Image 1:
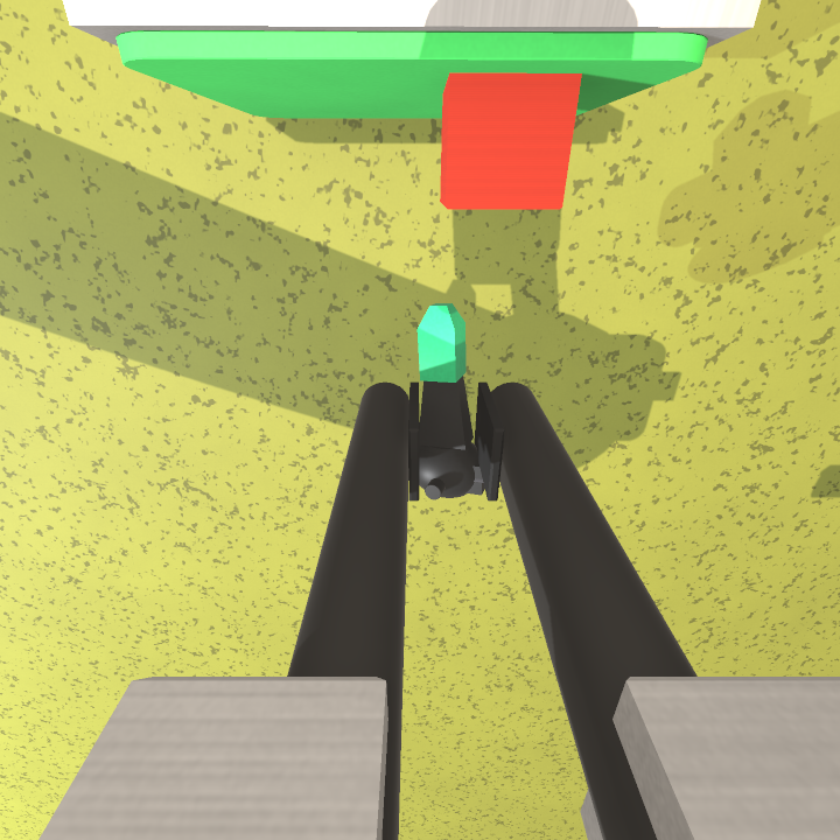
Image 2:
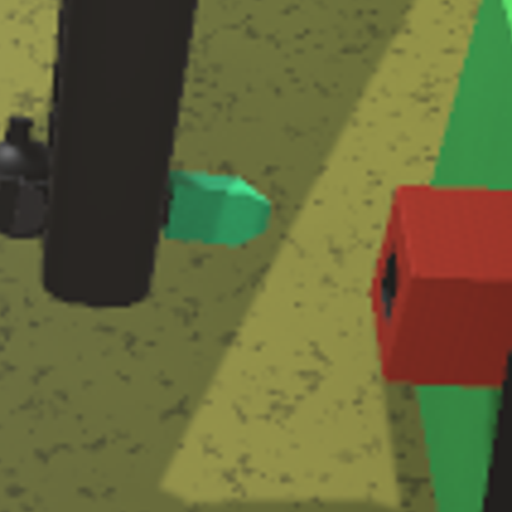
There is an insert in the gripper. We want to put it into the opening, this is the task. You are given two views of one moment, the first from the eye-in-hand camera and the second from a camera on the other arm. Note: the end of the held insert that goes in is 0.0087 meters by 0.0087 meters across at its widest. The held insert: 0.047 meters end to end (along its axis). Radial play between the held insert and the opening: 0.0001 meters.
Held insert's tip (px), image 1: (441, 304)
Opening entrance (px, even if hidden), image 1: (494, 206)
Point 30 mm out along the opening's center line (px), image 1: (483, 343)
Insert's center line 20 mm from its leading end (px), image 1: (444, 390)
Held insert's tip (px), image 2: (266, 214)
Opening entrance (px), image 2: (389, 284)
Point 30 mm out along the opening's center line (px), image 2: (201, 275)
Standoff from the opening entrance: 19.5 mm
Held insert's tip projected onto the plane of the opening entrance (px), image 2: (387, 220)
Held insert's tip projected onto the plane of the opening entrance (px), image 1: (443, 207)

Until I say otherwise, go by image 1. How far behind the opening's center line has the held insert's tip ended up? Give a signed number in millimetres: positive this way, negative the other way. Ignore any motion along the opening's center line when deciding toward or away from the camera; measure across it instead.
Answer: -5.2

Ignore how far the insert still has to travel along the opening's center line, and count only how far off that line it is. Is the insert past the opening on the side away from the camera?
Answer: No

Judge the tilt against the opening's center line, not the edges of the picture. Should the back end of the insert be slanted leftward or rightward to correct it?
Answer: It should be slanted leftward.

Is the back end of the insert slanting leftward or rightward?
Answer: It slants rightward.

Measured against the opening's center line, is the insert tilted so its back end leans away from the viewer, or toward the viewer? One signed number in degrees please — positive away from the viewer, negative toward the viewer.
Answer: -6

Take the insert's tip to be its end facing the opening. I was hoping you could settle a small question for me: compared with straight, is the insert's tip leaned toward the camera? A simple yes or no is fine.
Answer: No

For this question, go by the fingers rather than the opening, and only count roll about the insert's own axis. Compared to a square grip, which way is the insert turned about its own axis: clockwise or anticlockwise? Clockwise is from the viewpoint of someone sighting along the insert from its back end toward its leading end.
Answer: Anticlockwise

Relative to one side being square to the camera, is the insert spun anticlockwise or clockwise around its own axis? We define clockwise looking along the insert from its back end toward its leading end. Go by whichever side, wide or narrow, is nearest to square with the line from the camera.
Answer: Anticlockwise

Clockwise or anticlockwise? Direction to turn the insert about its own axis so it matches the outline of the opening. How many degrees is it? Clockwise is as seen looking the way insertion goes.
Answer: 21 degrees clockwise

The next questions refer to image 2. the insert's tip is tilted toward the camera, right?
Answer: no

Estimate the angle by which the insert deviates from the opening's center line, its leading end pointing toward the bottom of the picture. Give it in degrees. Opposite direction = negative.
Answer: 3

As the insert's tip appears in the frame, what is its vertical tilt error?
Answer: Tip tilted down
